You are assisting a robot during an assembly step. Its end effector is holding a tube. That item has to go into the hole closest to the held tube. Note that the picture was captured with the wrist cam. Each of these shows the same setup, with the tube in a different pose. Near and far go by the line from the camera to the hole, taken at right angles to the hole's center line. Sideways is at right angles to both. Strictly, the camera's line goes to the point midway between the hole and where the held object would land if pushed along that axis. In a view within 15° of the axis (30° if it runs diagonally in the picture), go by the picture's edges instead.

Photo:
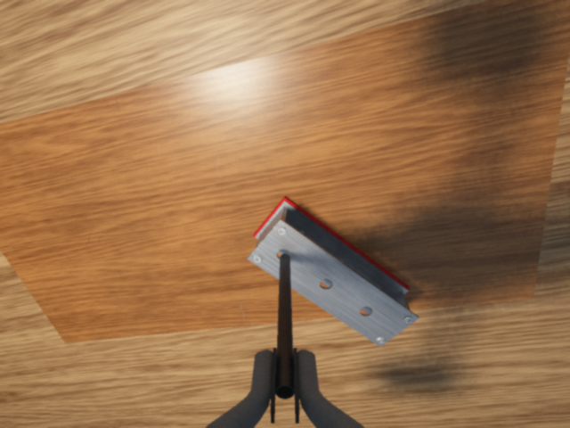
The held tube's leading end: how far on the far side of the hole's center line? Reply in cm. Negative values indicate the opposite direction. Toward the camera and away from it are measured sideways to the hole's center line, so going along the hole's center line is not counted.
0.04

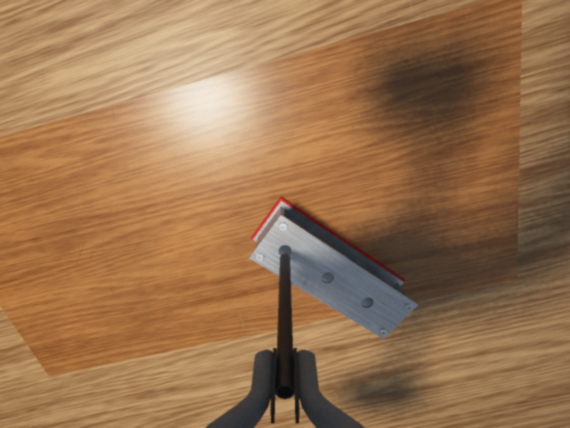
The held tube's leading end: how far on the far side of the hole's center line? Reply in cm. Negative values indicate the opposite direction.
0.11

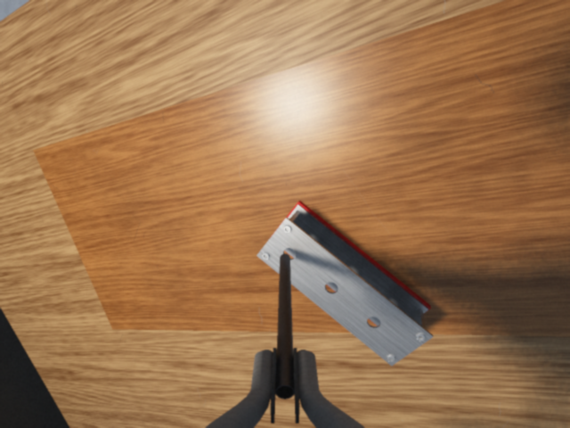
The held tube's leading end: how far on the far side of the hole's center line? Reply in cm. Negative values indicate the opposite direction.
-0.16

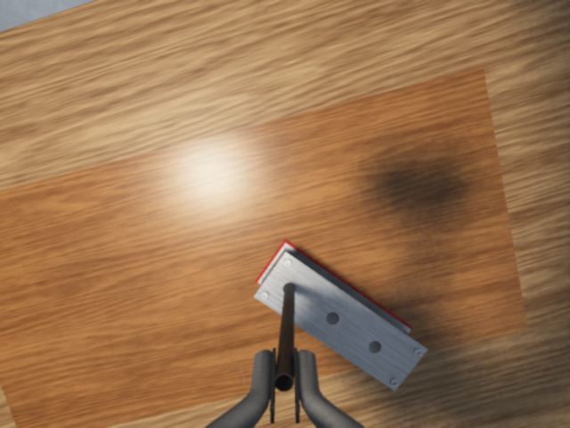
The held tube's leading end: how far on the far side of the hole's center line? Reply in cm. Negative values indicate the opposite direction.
-0.21
